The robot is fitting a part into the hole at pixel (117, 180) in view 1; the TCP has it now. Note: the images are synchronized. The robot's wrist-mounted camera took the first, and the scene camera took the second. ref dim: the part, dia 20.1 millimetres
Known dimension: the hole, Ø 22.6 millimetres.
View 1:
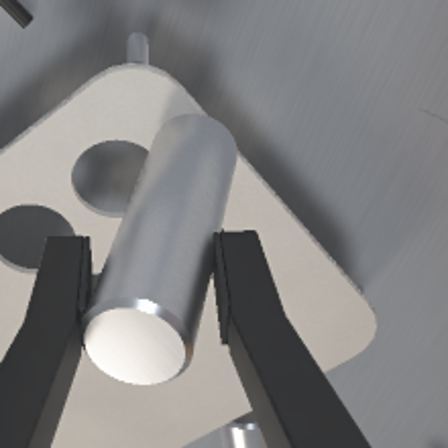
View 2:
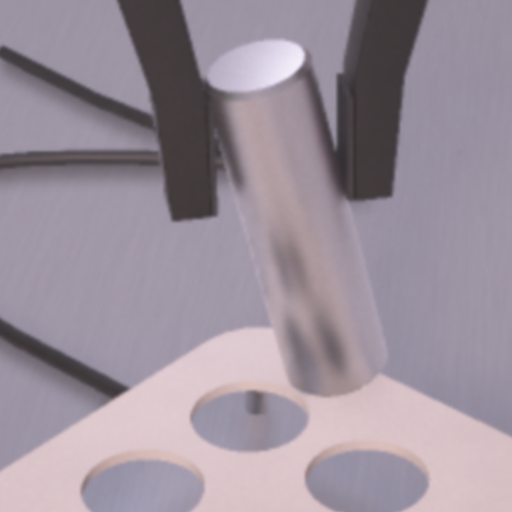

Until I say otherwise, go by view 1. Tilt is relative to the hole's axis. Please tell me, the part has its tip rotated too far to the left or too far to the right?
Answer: Too far to the right.
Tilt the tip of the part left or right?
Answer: Left
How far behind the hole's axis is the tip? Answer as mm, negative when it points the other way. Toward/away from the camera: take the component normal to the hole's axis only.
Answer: -8.8
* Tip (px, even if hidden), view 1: (195, 149)
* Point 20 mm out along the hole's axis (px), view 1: (115, 227)
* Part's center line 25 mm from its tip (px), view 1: (177, 207)
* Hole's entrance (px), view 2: (249, 415)
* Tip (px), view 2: (337, 367)
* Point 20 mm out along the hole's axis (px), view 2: (247, 328)
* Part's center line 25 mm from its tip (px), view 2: (309, 263)
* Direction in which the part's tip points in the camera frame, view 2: [0.25, 0.82, 0.51]
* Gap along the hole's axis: 2.0 mm
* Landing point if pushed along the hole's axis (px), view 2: (337, 376)
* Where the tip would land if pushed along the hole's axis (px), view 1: (195, 145)
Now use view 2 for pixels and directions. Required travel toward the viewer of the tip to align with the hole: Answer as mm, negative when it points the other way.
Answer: 12.4
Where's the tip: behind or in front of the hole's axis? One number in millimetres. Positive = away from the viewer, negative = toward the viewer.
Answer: 12.4
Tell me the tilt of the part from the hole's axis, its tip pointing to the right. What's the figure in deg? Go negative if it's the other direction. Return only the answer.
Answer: 12
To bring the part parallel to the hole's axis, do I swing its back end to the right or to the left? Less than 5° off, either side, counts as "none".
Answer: Right
